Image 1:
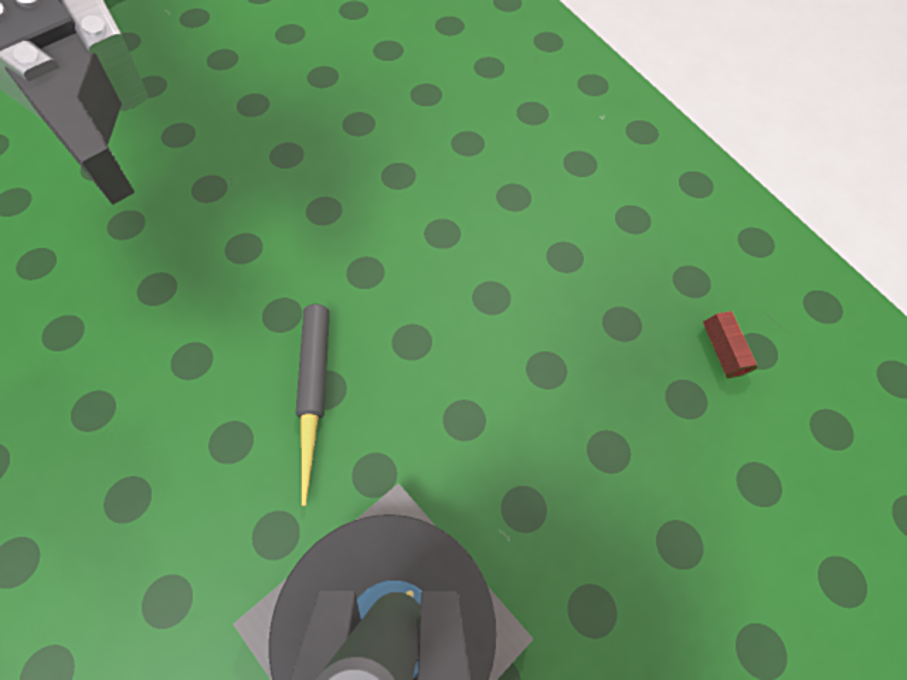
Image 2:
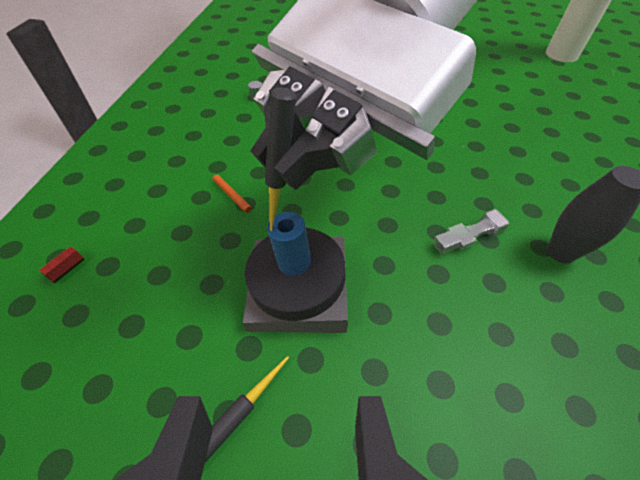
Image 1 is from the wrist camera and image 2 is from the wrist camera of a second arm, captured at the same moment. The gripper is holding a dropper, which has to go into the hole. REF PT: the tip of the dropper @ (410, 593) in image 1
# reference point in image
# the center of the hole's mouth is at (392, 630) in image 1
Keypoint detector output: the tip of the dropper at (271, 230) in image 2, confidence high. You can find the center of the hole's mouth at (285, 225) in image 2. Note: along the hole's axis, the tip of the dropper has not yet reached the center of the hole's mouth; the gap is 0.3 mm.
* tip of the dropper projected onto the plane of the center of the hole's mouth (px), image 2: (271, 230)
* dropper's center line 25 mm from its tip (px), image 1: (400, 613)

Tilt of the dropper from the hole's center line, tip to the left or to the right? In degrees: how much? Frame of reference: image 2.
left, 15°

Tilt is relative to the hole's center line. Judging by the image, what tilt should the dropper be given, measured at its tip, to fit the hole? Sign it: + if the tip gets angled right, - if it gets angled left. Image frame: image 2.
15°
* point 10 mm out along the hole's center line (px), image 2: (283, 214)

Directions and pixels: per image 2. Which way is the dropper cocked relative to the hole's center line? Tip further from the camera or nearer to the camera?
nearer

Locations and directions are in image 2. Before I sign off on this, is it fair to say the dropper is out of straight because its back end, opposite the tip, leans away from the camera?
Yes

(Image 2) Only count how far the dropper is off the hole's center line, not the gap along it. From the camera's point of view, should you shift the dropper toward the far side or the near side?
The far side
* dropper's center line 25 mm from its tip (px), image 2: (274, 196)
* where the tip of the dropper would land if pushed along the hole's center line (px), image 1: (410, 593)
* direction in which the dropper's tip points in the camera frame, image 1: [0.00, 0.26, 0.97]

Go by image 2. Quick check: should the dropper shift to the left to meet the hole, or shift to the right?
It should shift to the right.

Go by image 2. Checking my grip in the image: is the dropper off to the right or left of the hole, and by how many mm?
Left, 9.0 mm
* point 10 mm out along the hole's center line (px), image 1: (391, 627)

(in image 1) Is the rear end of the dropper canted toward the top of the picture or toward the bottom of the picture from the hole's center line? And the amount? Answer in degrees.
down, 15°

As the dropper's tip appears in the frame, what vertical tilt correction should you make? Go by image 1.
Tip tilted down
